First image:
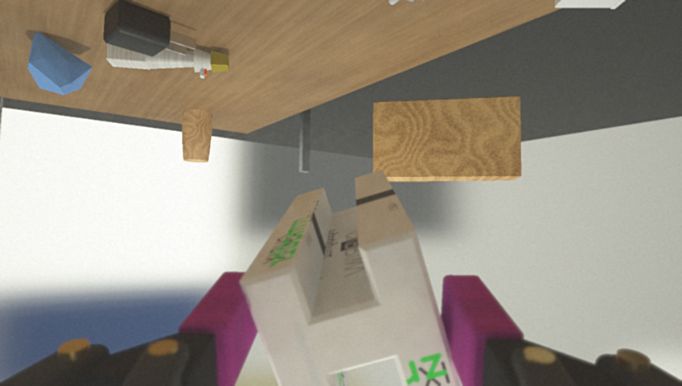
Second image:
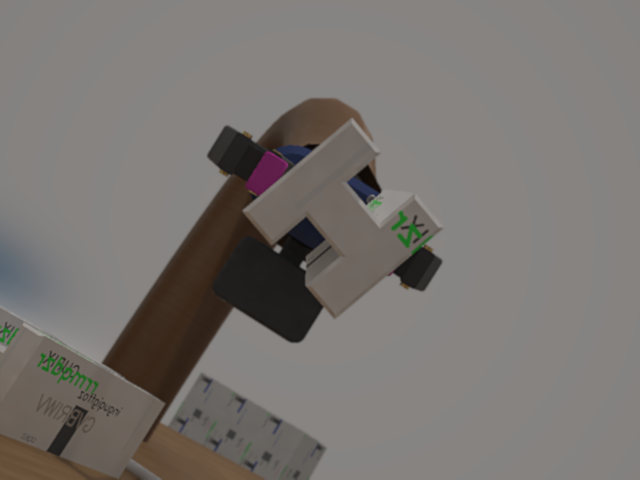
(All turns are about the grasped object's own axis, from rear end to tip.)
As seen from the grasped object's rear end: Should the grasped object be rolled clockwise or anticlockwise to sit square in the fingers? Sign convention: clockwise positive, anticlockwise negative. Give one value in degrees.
17.7

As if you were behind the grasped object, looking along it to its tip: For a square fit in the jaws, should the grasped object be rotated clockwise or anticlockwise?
clockwise

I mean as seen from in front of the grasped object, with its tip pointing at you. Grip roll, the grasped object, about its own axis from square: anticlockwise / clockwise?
clockwise

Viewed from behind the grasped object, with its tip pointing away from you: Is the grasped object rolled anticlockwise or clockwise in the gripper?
anticlockwise
